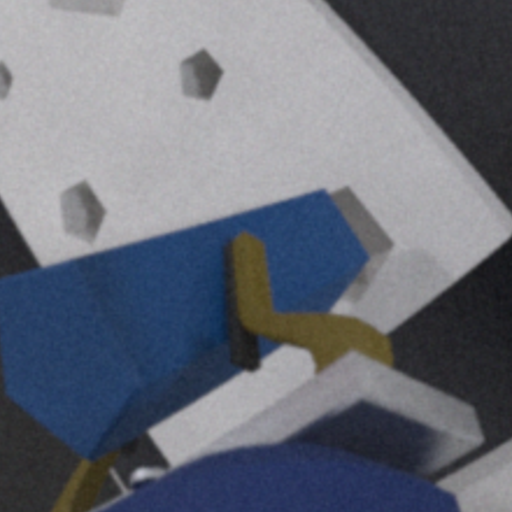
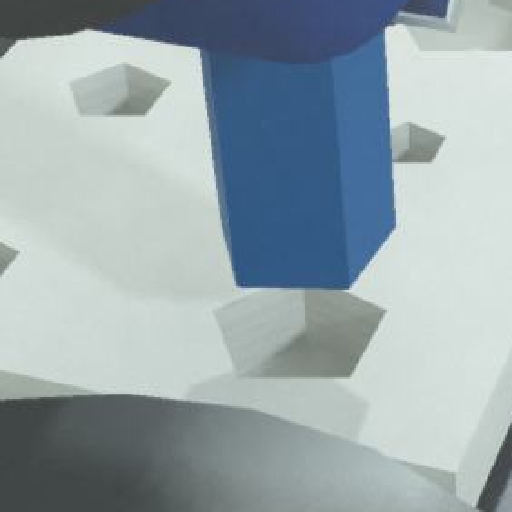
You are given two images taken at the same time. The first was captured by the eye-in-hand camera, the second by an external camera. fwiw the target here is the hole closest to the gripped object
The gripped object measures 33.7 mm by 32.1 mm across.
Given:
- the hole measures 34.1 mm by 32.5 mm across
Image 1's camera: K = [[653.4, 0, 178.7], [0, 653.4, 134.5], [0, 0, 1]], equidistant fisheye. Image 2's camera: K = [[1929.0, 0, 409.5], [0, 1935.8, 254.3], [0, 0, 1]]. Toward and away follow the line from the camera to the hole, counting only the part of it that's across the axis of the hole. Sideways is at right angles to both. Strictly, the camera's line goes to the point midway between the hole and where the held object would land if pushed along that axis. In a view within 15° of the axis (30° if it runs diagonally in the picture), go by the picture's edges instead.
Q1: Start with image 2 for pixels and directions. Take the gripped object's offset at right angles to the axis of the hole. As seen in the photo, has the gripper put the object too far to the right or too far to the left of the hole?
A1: It has put it too far to the right.

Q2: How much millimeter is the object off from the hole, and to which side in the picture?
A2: 1.9 mm to the right

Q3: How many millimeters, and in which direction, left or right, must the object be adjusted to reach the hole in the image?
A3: 1.9 mm, left

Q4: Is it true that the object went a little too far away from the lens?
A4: Yes

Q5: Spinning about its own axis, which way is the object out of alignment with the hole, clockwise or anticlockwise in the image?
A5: It's out clockwise.

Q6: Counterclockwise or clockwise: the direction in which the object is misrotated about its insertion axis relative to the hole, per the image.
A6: clockwise

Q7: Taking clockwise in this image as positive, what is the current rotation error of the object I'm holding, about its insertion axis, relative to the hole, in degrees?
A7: +5°

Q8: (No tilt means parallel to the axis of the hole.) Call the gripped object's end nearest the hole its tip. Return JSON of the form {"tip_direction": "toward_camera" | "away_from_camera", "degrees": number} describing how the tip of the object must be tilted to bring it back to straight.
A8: {"tip_direction": "away_from_camera", "degrees": 2}

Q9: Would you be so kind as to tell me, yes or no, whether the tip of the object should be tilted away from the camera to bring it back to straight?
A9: Yes

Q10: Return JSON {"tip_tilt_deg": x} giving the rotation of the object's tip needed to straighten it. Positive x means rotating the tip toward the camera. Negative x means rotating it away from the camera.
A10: {"tip_tilt_deg": -2}

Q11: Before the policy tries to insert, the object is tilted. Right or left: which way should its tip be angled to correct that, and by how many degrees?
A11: Left, 2 degrees

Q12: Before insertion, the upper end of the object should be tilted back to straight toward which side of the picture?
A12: Right
